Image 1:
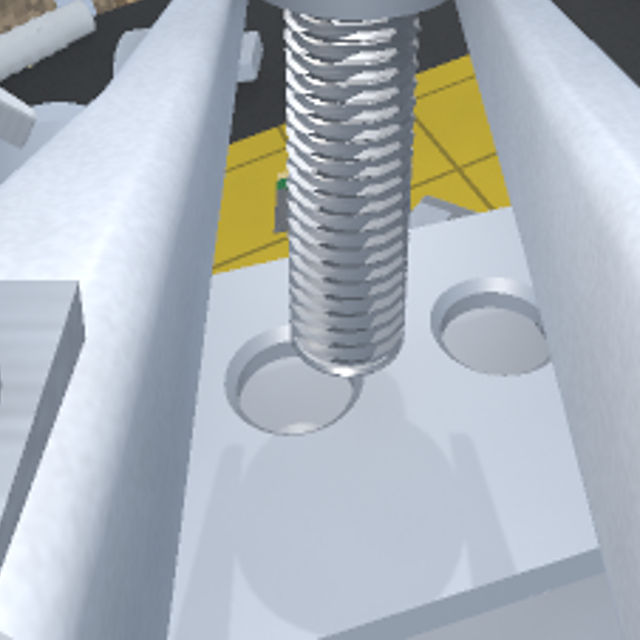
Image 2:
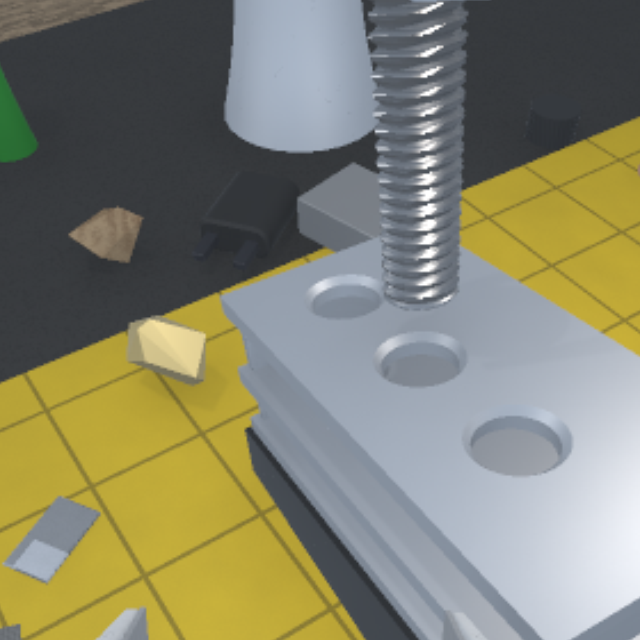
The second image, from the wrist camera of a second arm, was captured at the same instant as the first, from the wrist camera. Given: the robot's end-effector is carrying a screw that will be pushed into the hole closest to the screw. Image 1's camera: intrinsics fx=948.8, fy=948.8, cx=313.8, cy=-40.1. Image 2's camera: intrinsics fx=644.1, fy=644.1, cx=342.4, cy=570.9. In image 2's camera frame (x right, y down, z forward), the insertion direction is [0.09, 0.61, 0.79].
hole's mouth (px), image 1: (294, 376)
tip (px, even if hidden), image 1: (346, 335)
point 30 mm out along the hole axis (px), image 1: (282, 241)
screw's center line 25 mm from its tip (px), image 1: (348, 215)
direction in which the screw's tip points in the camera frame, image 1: [0.00, 0.92, 0.39]
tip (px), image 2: (420, 292)
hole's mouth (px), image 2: (419, 358)
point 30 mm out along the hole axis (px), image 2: (421, 244)
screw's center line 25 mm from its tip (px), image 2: (419, 187)
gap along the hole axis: 12.4 mm
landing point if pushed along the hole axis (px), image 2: (420, 335)
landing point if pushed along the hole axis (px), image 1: (349, 389)

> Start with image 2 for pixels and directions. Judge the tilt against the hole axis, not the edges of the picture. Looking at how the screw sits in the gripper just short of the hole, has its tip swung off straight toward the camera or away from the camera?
Its tip has swung 3° toward the camera.

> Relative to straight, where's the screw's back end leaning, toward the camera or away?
It's leaning away from the camera.

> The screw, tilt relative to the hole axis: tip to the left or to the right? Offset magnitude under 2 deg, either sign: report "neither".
neither

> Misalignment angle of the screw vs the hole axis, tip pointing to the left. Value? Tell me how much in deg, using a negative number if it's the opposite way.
-1

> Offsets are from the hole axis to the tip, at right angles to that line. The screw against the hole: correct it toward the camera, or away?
toward the camera

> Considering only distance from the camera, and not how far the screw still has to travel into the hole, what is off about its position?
It is too far from the camera
